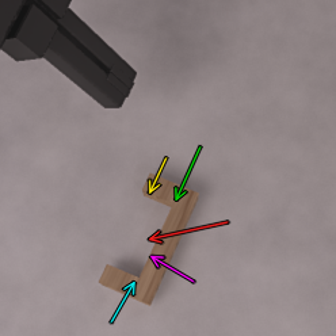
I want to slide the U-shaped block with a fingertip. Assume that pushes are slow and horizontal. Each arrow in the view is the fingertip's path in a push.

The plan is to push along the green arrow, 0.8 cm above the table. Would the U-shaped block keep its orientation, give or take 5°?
Yes
